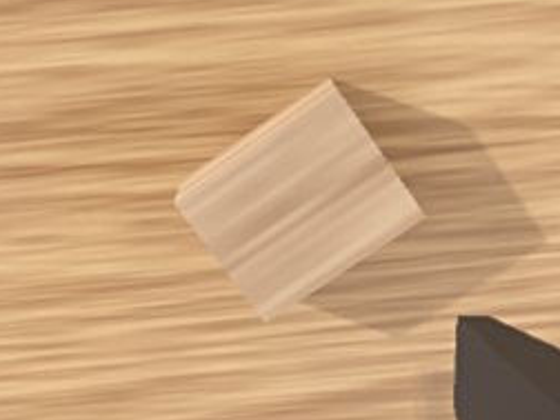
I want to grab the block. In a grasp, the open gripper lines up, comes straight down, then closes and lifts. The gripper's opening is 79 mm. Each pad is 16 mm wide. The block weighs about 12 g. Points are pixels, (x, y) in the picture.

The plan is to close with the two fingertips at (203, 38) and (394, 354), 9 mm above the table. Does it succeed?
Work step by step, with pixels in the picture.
Way in: clear.
The fingers overlap it by 7 mm from their tips.
Width at the pads: 32 mm
Once gripped, the pads press on it head-on.
Weight: about 12 g
Center of mass: (298, 197), 0 mm horizontally from the middle of where it's gripped
The pads can hold that.
Answer: Yes.
